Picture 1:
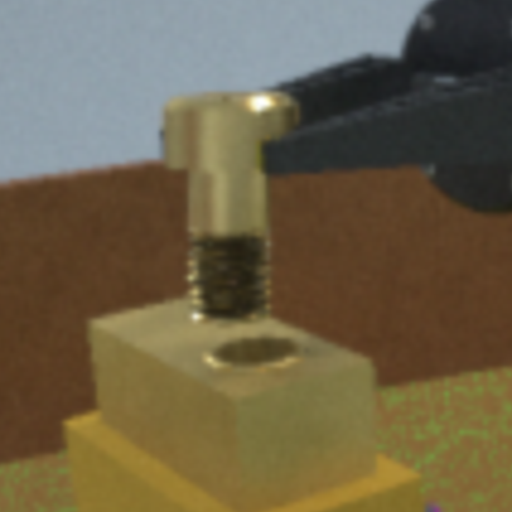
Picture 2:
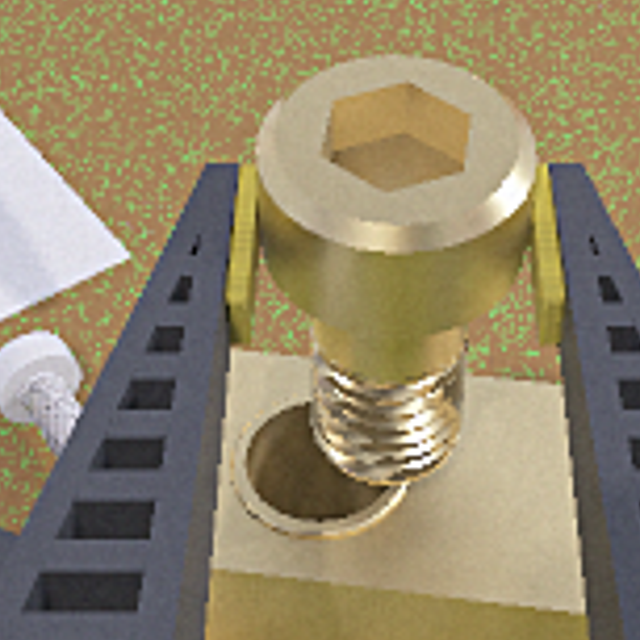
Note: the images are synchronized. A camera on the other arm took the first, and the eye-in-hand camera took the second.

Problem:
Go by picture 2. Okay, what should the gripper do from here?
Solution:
Swing the grasped screw's rear end 4 degrees away from the viewer, pivoting on its lower end. Move the grasped screw 9 mm to the left. Then push it straight in.
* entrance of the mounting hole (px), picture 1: x=256, y=350
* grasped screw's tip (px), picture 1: x=231, y=315
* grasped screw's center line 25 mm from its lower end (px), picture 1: x=229, y=213
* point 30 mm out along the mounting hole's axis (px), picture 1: x=248, y=227
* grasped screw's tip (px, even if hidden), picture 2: x=386, y=425
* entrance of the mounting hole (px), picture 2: x=321, y=459
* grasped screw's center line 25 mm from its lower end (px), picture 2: x=391, y=302
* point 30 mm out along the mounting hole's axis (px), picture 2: x=316, y=303
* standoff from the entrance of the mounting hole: 7 mm
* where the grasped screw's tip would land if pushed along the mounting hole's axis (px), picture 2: x=386, y=458
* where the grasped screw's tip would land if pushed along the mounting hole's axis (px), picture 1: x=233, y=342
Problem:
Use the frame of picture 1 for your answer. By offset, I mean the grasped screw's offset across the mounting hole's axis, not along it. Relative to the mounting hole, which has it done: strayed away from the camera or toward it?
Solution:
away
